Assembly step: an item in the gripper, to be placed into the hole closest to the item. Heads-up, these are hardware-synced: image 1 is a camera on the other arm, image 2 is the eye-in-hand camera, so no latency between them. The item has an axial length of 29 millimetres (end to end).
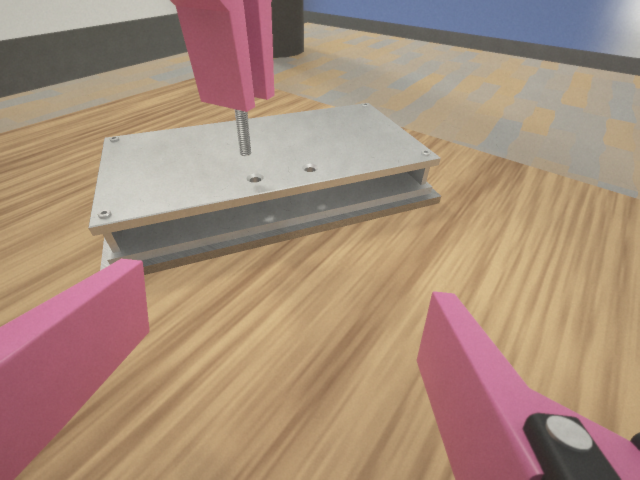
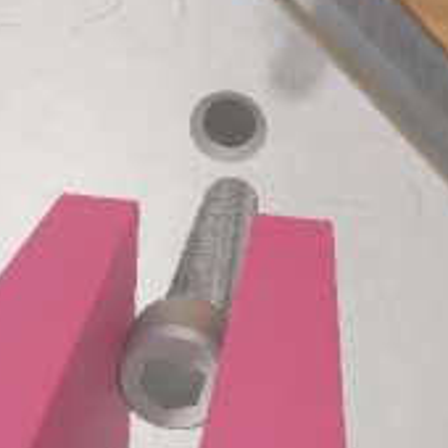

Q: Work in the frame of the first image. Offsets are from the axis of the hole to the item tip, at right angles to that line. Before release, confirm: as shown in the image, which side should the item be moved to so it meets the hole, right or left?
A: Right
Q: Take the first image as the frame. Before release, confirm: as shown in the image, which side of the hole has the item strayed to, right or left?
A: Left
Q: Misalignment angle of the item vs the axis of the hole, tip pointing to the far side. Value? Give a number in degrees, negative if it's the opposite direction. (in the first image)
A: 0.7
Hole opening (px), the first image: (255, 177)
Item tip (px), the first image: (245, 153)
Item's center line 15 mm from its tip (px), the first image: (241, 118)
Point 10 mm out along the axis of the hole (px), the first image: (252, 157)
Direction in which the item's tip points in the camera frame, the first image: [-0.05, 0.73, 0.68]
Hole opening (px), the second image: (228, 127)
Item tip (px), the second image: (231, 201)
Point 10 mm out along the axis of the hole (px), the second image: (214, 169)
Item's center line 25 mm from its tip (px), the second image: (184, 348)
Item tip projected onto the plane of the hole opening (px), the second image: (246, 146)
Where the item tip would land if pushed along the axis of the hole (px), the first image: (249, 179)
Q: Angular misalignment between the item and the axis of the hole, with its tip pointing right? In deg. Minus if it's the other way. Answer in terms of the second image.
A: 1.1
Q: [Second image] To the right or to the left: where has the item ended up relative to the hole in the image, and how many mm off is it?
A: To the right, 2.3 mm
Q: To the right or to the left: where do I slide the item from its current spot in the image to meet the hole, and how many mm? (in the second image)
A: To the left, 2.3 mm
